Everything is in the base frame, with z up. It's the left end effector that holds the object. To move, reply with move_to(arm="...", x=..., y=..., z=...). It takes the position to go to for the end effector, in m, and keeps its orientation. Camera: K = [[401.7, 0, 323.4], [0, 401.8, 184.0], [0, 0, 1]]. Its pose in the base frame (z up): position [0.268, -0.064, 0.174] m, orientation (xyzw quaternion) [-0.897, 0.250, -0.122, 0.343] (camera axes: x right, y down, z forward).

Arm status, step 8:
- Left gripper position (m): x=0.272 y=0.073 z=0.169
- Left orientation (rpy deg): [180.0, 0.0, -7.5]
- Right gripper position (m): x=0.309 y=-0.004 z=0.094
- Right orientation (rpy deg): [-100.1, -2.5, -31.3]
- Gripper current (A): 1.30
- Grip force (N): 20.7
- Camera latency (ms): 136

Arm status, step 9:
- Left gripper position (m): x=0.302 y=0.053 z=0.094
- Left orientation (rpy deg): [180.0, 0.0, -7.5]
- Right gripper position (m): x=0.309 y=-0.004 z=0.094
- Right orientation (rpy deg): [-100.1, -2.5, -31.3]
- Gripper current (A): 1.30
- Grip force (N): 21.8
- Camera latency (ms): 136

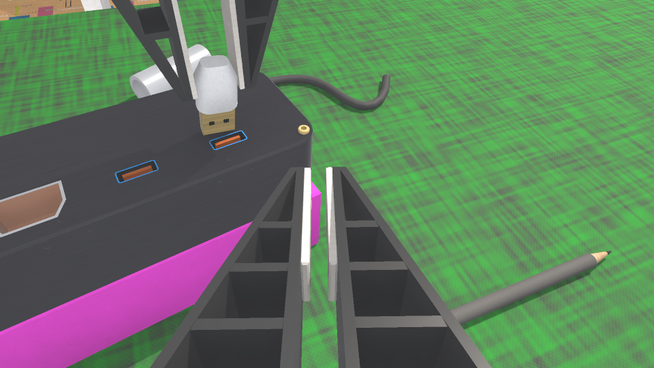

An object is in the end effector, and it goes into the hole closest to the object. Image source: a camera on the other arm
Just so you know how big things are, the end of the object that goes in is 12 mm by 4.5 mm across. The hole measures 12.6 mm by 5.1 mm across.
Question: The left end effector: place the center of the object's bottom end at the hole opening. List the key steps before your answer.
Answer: Now at x=0.302 y=0.053 z=0.094
Move by x=0.001 y=-0.007 z=-0.001
x: 0.302 + 0.001 = 0.303
y: 0.053 - 0.007 = 0.046
z: 0.094 - 0.001 = 0.093
Answer: move_to(arm="left", x=0.303, y=0.046, z=0.093)

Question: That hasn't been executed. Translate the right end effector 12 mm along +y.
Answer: move_to(arm="right", x=0.309, y=0.008, z=0.094)

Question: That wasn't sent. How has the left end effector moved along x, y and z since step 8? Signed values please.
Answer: x=0.030 y=-0.020 z=-0.075
